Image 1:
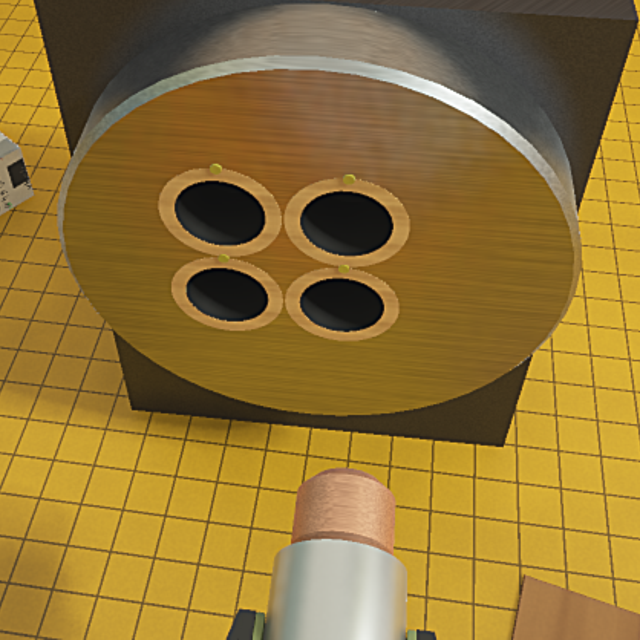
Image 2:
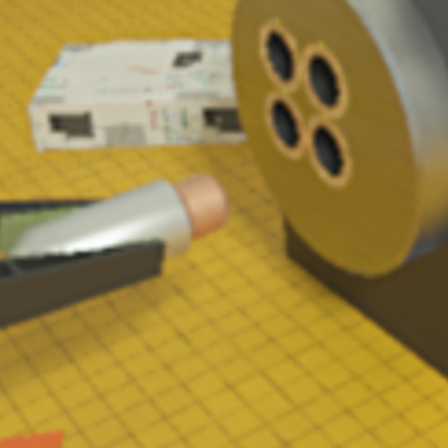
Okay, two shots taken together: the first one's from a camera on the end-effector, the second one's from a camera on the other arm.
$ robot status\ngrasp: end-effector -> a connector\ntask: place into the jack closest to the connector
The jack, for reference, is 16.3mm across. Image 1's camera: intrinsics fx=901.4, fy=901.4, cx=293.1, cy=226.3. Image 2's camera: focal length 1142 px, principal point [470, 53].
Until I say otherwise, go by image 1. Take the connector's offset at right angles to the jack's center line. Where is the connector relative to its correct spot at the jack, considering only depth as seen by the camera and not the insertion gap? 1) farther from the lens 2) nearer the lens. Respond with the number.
2
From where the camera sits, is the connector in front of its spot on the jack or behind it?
in front
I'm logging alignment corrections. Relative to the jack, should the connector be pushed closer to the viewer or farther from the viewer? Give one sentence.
It should be pushed farther from the viewer.
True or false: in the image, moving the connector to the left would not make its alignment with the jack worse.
True
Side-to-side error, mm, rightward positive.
3.8 mm
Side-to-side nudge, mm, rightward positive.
-3.8 mm
